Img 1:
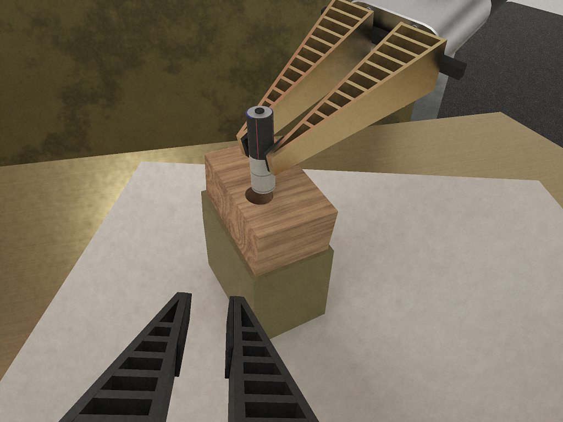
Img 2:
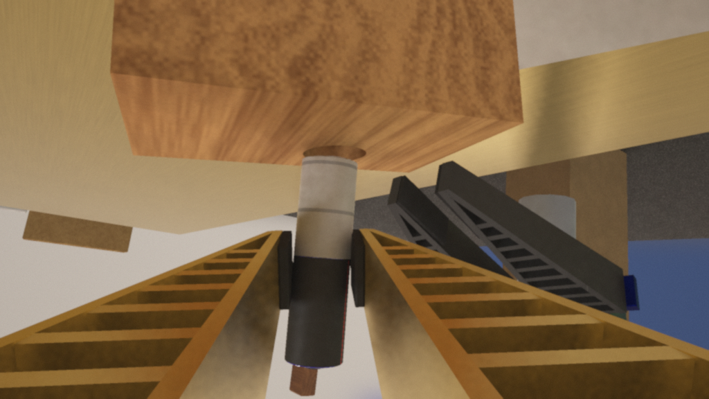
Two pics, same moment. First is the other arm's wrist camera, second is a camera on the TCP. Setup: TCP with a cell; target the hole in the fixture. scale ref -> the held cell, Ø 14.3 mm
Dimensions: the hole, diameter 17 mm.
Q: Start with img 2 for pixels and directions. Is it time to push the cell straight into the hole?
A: Not yet. Swing the cell's tail end 6 degrees to the right and 3 degrees nearer to the camera, pivoting on its leading end. Shift the cell 1.2 mm to the right and 4.7 mm further from the camera. Then push it straight in.
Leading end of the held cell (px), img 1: (263, 186)
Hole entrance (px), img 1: (259, 194)
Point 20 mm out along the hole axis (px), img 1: (261, 168)
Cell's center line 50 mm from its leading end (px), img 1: (259, 111)
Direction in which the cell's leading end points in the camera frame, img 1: [0.00, 0.73, 0.69]
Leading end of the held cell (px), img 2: (330, 160)
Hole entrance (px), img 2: (334, 154)
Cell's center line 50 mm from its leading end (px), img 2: (313, 361)
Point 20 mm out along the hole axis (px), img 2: (336, 228)
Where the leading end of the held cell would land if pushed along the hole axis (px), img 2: (329, 149)
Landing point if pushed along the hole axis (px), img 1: (263, 190)
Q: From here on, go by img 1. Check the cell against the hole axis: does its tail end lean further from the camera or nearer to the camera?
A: Further
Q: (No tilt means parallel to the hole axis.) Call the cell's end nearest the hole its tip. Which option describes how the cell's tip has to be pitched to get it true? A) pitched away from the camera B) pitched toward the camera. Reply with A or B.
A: A
